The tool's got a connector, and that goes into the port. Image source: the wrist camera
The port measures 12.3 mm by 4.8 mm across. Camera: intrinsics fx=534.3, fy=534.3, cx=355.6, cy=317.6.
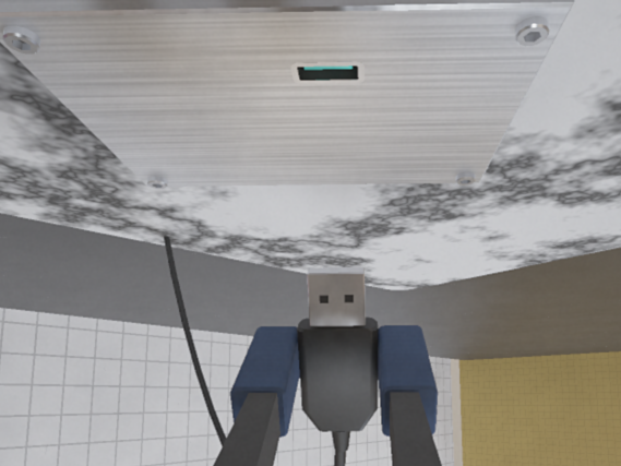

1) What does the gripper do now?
Tilt the connector's rear end 29° towards the camera, pivoting on its tip. Move the connector 1.7 mm left and 10.2 mm towards the camera. Then guide it straight in.

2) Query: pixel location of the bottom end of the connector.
(336, 269)

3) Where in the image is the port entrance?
(328, 73)

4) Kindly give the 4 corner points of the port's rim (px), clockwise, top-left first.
(296, 66), (358, 65), (358, 79), (299, 80)

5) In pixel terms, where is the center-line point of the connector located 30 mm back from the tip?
(339, 395)

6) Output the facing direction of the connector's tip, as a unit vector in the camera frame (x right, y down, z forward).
[-0.02, -0.93, -0.35]

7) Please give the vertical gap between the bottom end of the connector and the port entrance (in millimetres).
38.5 mm

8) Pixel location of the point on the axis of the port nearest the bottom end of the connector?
(327, 257)

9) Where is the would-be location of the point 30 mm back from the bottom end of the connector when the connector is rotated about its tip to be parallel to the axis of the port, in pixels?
(336, 414)

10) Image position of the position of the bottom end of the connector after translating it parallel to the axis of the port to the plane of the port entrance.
(336, 101)
